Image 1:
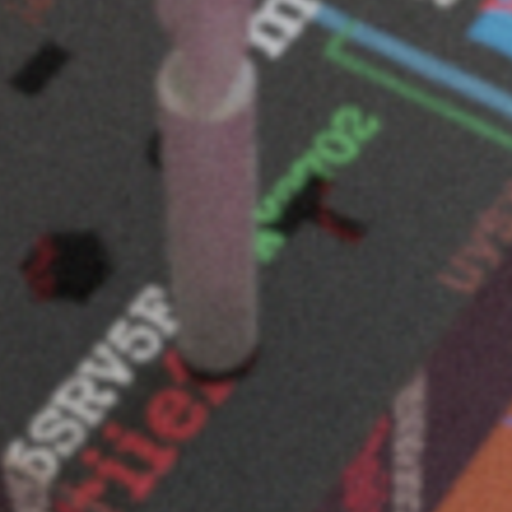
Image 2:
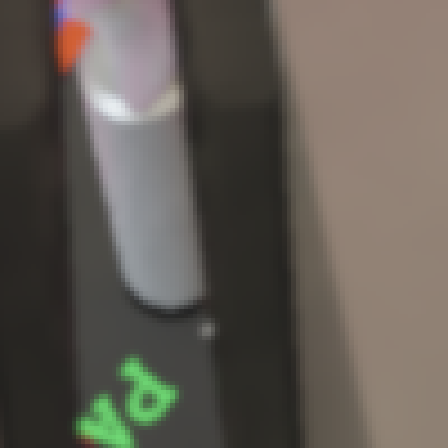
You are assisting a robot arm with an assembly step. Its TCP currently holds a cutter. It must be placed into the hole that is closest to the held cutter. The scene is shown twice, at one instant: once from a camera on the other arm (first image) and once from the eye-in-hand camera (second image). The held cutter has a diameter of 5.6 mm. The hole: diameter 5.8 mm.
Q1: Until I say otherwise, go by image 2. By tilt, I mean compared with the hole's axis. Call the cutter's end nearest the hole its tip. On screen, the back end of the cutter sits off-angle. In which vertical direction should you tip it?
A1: Down
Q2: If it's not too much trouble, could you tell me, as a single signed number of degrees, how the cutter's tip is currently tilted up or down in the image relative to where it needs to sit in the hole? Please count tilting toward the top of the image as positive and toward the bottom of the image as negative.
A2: -4°
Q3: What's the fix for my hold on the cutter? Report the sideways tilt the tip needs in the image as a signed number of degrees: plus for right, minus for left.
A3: -2°
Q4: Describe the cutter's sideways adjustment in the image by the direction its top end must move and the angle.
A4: Right, 2°
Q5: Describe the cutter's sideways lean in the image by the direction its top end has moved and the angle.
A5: Left, 2°
